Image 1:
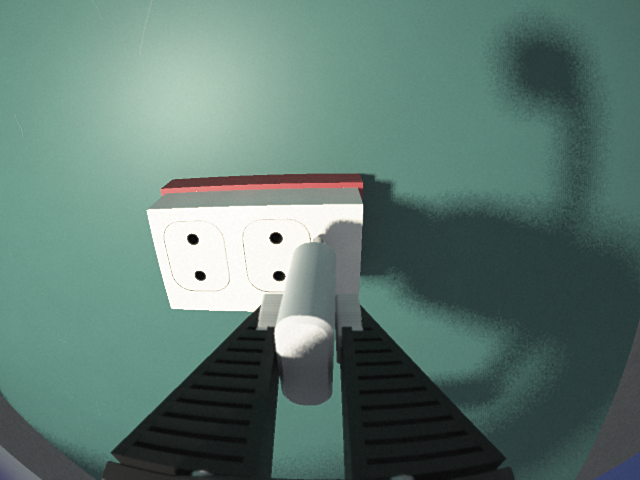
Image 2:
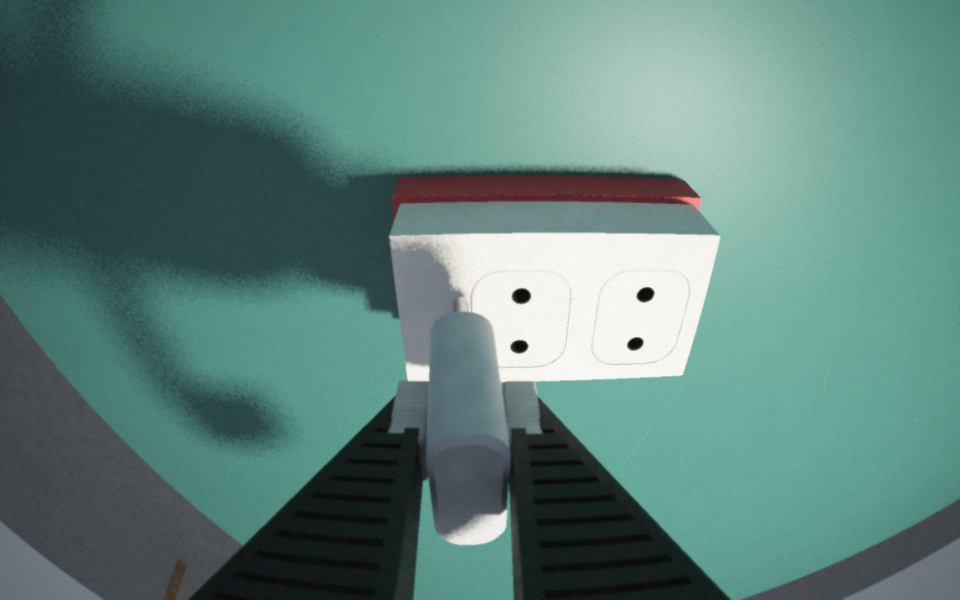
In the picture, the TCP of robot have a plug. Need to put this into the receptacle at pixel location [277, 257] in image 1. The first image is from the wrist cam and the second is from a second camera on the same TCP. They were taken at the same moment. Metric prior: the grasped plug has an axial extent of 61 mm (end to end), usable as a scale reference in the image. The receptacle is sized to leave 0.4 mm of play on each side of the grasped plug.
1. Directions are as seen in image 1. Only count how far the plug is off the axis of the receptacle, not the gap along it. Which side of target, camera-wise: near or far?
Near.
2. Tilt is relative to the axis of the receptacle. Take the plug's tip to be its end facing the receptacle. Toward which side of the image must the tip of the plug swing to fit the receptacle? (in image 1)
Left
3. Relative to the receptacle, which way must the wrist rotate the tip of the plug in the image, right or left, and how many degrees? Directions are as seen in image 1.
Left, 3 degrees
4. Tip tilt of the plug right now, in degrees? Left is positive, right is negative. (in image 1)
-3°
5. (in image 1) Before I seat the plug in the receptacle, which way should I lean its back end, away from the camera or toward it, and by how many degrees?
Toward the camera, by 2 degrees.
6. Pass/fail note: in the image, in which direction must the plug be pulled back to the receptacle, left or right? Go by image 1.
Left
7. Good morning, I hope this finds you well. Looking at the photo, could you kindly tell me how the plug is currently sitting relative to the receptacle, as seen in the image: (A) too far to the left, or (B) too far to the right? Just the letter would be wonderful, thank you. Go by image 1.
B
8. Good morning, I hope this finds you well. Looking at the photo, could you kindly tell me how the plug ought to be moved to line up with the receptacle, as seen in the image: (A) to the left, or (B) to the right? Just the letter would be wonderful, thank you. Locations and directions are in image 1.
A
